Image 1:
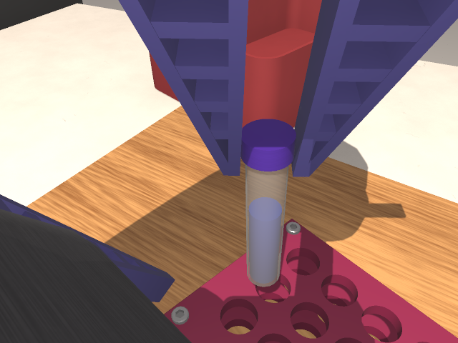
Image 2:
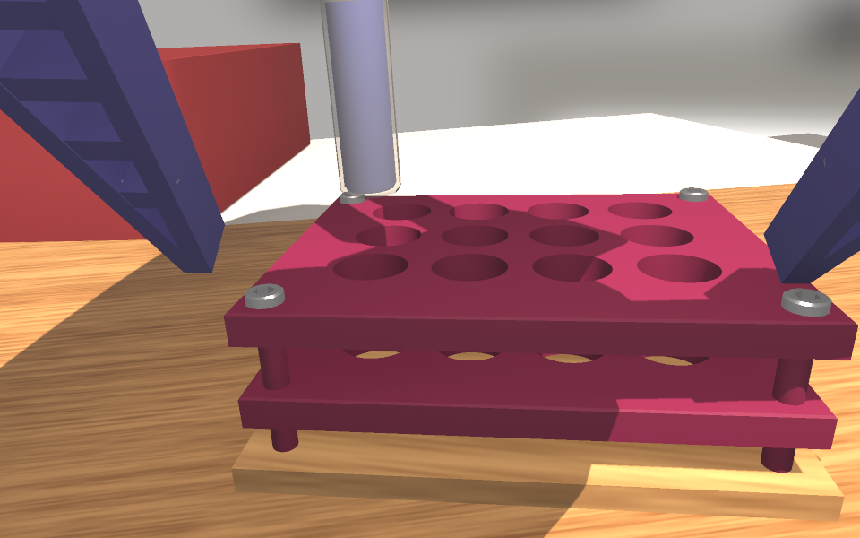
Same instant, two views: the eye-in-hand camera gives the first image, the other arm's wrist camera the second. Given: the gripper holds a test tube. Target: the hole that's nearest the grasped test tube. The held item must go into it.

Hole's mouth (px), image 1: (273, 286)
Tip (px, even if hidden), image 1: (263, 273)
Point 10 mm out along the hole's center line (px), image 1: (274, 273)
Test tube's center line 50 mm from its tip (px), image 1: (266, 182)
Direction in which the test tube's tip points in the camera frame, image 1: [0.04, 0.76, 0.65]
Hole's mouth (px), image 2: (388, 235)
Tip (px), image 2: (371, 190)
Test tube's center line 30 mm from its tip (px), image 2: (357, 44)
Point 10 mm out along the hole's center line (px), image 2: (385, 192)
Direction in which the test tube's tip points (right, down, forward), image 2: [0.05, 0.92, 0.38]
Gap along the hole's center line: 11.7 mm
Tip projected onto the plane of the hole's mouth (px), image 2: (374, 241)
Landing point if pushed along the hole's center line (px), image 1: (261, 289)

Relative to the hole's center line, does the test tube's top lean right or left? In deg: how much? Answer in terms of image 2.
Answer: Left, 1.0°

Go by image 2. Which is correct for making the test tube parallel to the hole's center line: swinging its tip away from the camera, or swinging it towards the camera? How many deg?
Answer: Towards, 1.4°

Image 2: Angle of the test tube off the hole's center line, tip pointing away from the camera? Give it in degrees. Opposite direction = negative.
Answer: 1.4

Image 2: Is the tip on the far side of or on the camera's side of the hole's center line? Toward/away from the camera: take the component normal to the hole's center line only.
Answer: Camera's side

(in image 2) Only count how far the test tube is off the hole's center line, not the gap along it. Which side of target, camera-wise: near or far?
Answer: Near.

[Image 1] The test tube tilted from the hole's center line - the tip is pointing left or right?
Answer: Right

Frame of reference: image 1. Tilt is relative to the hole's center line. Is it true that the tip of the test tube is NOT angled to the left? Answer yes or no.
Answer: yes
